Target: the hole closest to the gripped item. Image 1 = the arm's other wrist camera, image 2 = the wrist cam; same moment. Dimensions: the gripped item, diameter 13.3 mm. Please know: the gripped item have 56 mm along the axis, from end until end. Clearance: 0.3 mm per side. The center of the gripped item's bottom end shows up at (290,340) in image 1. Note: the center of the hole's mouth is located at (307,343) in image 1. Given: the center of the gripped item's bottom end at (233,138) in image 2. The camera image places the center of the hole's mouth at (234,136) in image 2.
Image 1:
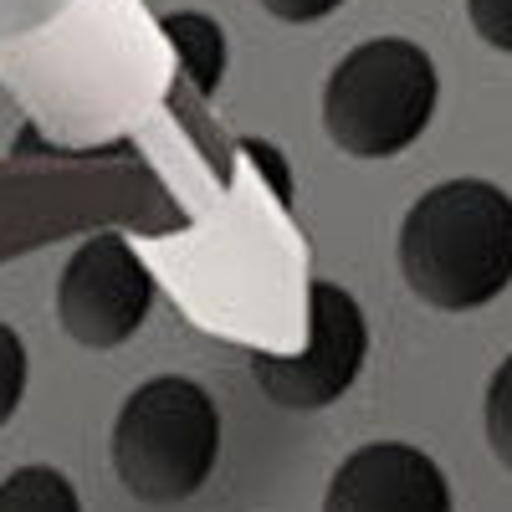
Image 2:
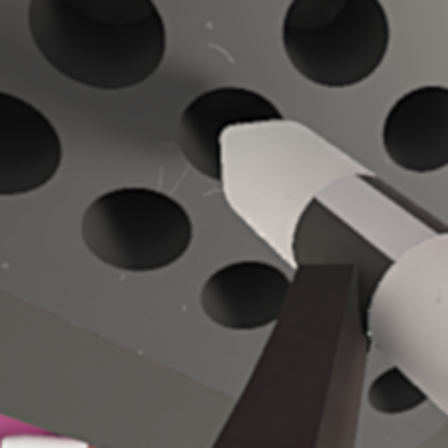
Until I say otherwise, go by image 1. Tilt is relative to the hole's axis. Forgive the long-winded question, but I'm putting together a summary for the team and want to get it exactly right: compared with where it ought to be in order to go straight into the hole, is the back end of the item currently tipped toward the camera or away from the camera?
Away
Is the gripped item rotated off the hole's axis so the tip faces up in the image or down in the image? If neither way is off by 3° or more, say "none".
Down
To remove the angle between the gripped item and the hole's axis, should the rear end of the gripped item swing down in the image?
Yes
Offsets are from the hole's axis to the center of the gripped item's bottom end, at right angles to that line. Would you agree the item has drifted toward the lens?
No
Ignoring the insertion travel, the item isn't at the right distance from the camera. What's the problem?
It's too far from the camera.
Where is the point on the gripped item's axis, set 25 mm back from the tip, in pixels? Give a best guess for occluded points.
(186,199)
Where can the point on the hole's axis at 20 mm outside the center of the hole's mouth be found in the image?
(208,301)
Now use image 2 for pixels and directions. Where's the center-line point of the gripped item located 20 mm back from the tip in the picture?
(310,201)
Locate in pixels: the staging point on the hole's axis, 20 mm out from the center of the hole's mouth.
(250,214)
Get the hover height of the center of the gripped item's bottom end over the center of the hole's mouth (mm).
2.1
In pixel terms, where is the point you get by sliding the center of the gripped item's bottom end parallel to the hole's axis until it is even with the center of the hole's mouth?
(232,131)
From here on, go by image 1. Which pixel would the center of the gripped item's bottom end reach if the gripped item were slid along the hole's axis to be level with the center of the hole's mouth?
(300,344)
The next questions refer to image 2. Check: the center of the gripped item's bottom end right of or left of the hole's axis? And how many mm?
0.1 mm left
